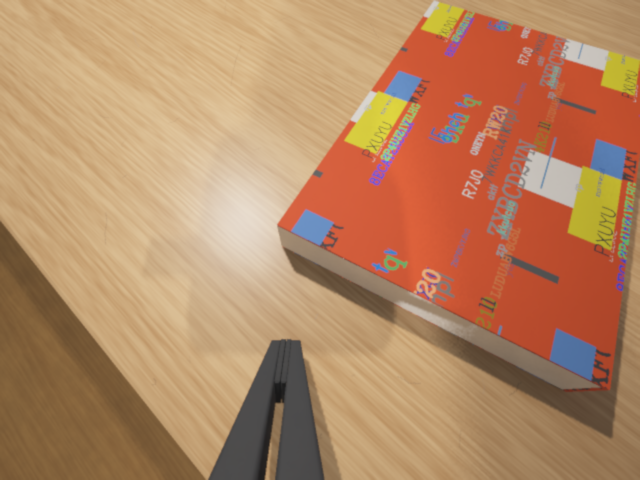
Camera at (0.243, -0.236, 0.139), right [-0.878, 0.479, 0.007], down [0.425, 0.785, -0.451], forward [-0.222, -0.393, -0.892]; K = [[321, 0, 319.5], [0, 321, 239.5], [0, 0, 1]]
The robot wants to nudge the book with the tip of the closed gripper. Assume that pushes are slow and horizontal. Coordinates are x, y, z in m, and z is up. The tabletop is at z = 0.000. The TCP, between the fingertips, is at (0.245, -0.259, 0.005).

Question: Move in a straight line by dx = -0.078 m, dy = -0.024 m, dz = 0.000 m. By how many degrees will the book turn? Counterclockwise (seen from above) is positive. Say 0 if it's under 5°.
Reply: 0

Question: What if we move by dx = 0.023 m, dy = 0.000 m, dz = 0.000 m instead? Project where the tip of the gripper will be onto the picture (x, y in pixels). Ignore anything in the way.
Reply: (232, 378)
